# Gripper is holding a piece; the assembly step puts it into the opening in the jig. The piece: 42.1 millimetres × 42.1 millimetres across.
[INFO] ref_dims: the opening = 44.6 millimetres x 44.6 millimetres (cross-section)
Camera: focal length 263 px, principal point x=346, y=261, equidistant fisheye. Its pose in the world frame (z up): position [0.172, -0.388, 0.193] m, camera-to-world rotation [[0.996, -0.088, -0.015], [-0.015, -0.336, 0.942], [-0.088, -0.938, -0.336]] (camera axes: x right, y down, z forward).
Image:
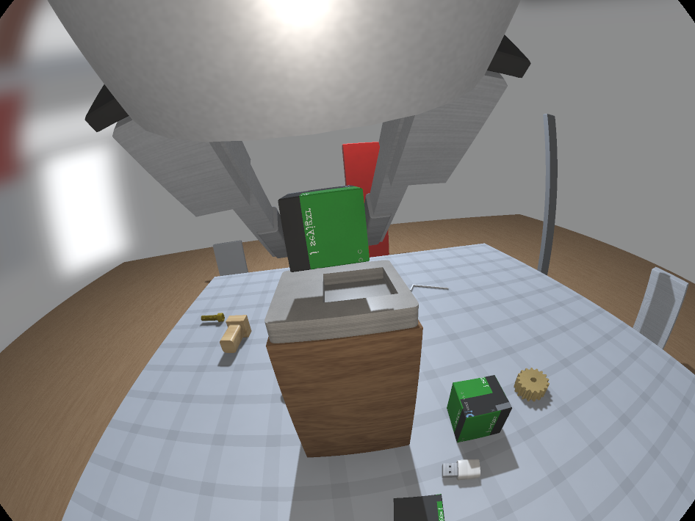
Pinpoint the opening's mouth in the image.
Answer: x=356, y=282

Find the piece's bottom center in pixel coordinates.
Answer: x=328, y=255

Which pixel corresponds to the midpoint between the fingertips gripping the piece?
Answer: x=326, y=241

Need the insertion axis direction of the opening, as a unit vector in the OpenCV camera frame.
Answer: [0.09, 0.94, 0.34]

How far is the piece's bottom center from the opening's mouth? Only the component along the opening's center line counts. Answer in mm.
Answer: 23 mm

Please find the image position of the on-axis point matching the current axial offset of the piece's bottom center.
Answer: x=353, y=248

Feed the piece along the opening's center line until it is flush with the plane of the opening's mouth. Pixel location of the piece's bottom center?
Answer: x=332, y=290

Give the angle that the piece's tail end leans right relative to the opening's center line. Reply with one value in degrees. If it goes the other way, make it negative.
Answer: -1

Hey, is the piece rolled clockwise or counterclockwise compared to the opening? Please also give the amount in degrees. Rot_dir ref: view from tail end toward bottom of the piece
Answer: Counterclockwise, 2 degrees

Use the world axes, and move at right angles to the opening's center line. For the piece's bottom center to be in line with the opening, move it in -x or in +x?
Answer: +x

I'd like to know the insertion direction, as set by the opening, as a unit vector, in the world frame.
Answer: [0.00, 0.00, -1.00]

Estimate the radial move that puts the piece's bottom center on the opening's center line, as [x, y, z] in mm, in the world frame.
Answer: [15.7, 8.6, 0.0]

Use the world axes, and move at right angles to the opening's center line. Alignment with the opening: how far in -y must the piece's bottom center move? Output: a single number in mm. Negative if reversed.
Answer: -9

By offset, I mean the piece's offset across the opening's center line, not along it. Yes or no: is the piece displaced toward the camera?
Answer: Yes

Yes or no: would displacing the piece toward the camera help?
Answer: No

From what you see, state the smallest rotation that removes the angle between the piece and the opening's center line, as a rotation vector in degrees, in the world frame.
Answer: [1, 1, 0]
